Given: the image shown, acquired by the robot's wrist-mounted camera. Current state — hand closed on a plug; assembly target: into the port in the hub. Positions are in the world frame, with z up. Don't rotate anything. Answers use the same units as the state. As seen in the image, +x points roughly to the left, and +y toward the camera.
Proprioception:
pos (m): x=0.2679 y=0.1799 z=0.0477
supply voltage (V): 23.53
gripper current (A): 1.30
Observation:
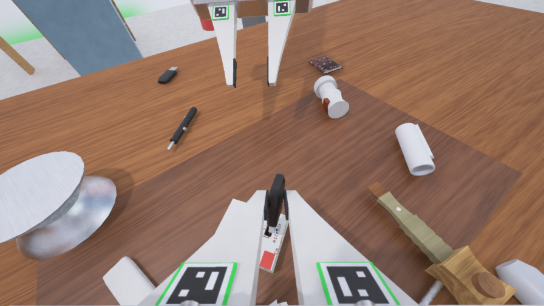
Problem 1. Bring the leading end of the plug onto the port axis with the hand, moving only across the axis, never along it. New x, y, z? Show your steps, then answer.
Now at x=0.2679 y=0.1799 z=0.0477
Move by x=0.0031 y=-0.0021 z=0.0000
x: 0.2679 + 0.0031 = 0.2710
y: 0.1799 - 0.0021 = 0.1778
z: 0.0477 + 0.0000 = 0.0477
Answer: x=0.2710 y=0.1778 z=0.0477
